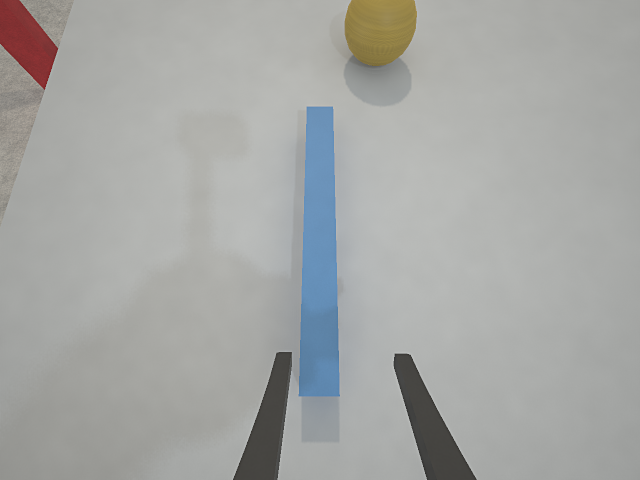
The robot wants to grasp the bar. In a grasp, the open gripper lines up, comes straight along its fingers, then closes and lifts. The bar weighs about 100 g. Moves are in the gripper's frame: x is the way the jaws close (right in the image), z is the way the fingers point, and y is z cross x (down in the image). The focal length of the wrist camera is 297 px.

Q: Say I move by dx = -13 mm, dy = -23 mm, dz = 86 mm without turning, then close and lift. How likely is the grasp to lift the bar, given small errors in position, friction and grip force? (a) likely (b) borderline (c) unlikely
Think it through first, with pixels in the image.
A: Open fingertips: [284, 236] and [348, 237]
Their height above the table: 19 mm
Way in: clear.
The fingers overlap it by 13 mm from their tips.
Width at the pads: 20 mm
Once gripped, the pads press on it head-on.
Weight: about 100 g
Center of mass: [319, 228]
The pads can hold that.
Answer: a

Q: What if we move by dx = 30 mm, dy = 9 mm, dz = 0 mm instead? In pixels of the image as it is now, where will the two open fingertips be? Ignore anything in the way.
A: [362, 375] and [462, 376]

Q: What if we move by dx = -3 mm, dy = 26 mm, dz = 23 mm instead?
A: [290, 366] and [372, 367]

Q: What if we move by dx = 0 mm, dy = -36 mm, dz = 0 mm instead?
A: [289, 281] and [403, 283]

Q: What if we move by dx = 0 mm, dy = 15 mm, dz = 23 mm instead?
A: [296, 348] and [380, 349]

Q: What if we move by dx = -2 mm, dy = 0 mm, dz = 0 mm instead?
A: [286, 357] and [388, 358]

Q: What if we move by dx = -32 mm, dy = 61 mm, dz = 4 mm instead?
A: [232, 446] and [317, 447]
